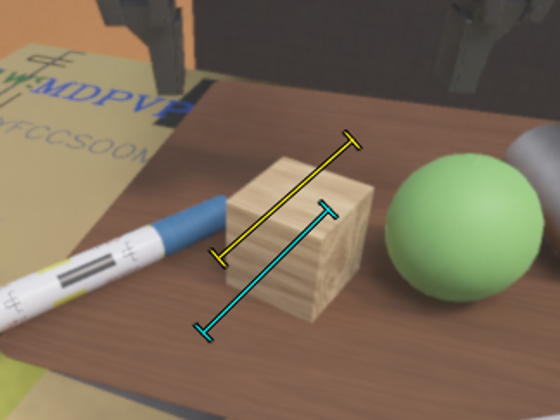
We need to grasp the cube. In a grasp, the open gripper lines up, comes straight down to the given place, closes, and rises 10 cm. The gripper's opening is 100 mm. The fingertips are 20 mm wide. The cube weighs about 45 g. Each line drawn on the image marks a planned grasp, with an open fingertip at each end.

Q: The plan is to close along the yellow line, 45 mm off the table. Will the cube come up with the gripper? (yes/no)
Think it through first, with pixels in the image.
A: Open fingertips: (218, 258) and (352, 140)
Way in: clear.
Between the pads: nothing. They close 3 mm short of it.
Answer: no
